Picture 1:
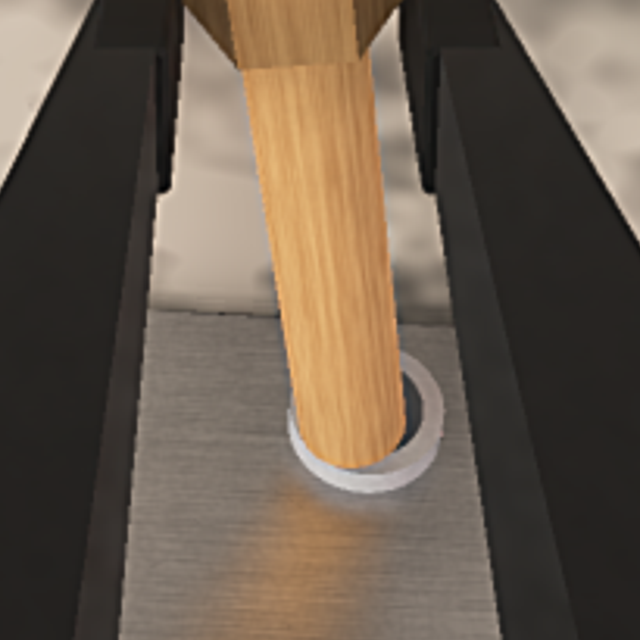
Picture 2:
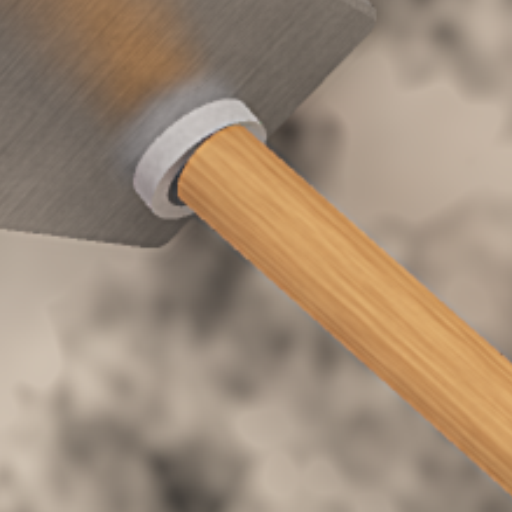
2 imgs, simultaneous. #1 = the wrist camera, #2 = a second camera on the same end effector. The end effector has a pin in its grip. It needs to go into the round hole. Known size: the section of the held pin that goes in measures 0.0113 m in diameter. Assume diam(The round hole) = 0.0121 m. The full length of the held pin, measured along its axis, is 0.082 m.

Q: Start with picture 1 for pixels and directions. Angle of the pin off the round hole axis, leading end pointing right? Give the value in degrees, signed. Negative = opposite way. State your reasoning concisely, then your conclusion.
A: Leading end at (352, 421)
50 mm back along its center line: (310, 99)
If it were straight, that would be at (388, 108)
The difference has a component of 78.1 px left
At about 11.34 px/mm, that's 78.1 / 11.34 = 6.9 mm
Its rear end leans asin(6.9 / 50) = 8° that way, so its leading end points right
So: 8
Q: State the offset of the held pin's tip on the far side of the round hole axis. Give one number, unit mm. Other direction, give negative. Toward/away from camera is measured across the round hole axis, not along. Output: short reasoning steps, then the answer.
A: Picture 1: leading end at (352, 421), round hole at (367, 406)
Picture 2: leading end at (213, 164), round hole at (210, 170)
Let g be the gap along the axis, d the offset away from picture 1's camera, and s the offset to the right in picture 1
s ≈ -1.4 mm
In picture 1 it looks -1.8 mm out along the axis: 0.55 g + 0.84 d = -1.8
In picture 2 it looks -0.3 mm out along the axis: 0.92 g + 0.39 d + 0.08 s = -0.3
Solving: g = 1.0 mm, d = -2.8 mm
So: -2.8
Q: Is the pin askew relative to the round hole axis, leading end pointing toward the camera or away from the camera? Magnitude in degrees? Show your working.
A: If it were straight, the pin would be seen about 33° from end-on
It's seen about 34° from end-on
Its rear end leans 34 - 33 = 1° away from the camera, so its leading end points toward the camera
So: Toward, 1°
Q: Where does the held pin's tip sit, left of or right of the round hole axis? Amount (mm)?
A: Left, 1.4 mm
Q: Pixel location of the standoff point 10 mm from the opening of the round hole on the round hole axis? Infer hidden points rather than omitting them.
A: (373, 352)
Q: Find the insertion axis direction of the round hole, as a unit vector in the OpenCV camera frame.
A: [-0.03, 0.72, 0.69]
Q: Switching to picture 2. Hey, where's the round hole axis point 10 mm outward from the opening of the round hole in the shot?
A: (262, 233)
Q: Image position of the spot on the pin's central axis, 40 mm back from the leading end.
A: (465, 388)
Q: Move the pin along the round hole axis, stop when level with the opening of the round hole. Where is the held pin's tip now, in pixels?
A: (208, 158)
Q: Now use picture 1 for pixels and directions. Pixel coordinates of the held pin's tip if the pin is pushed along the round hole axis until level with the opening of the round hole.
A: (351, 426)
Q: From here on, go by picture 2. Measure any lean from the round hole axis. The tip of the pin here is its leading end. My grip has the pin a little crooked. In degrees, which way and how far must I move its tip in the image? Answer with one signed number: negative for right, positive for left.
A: -8°
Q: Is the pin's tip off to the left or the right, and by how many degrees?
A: The left, 8°
